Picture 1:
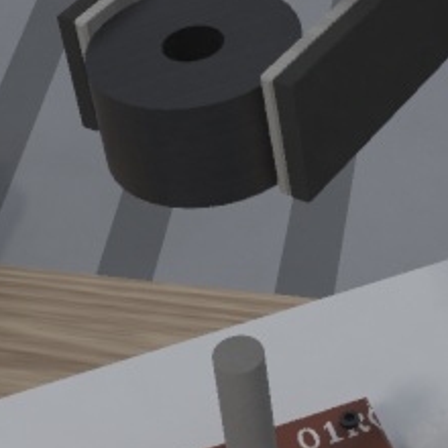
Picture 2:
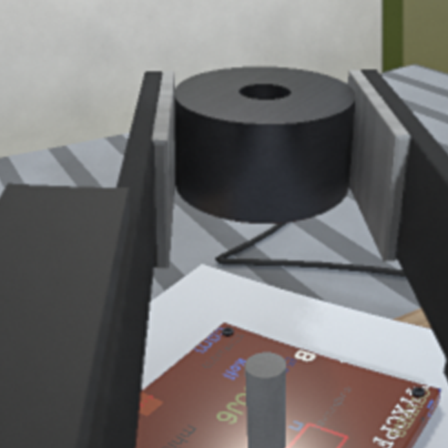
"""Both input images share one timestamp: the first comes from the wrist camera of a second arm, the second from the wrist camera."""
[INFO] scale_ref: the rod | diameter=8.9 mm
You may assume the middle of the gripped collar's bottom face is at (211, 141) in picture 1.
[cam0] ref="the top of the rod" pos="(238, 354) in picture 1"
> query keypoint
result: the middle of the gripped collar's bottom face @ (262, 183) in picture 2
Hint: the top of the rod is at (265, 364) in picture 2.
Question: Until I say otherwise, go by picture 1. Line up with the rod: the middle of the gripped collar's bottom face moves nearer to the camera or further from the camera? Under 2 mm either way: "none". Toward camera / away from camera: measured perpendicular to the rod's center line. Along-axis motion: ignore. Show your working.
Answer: Picture 1: bottom at (211, 141), rod at (238, 354)
Picture 2: bottom at (262, 183), rod at (265, 364)
Let g be the gap along the axis, d the offset away from picture 1's camera, and s the offset to the right in picture 1
s ≈ 0.6 mm
In picture 1 it looks 32.6 mm out along the axis: 0.7 g + 0.71 d = 32.6
In picture 2 it looks 34.3 mm out along the axis: 0.76 g - 0.45 d - 0.46 s = 34.3
Solving: g = 45.9 mm, d = 0.7 mm
Answer: none
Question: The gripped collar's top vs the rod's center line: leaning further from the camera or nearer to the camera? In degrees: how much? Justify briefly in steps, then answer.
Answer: Bottom at (211, 141)
10 mm back along its center line: (201, 89)
If it were straight, that would be at (204, 90)
The difference has a component of 1.6 px further from the camera
At about 3.98 px/mm, that's 1.6 / 3.98 = 0.4 mm
Its top leans asin(0.4 / 10) = 2° that way, so its bottom points nearer to the camera
Answer: further, 2°
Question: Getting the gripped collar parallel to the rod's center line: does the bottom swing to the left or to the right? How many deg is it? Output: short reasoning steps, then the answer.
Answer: Bottom at (211, 141)
10 mm back along its center line: (201, 89)
If it were straight, that would be at (204, 90)
The difference has a component of 2.5 px to the left
At about 6.62 px/mm, that's 2.5 / 6.62 = 0.4 mm
Its top leans asin(0.4 / 10) = 2° that way, so its bottom points to the right
Answer: left, 2°
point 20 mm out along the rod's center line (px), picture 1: (225, 267)
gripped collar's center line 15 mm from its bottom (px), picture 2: (264, 109)
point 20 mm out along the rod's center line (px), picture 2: (264, 292)
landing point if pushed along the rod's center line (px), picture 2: (265, 367)
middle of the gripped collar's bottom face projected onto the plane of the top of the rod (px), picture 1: (241, 350)
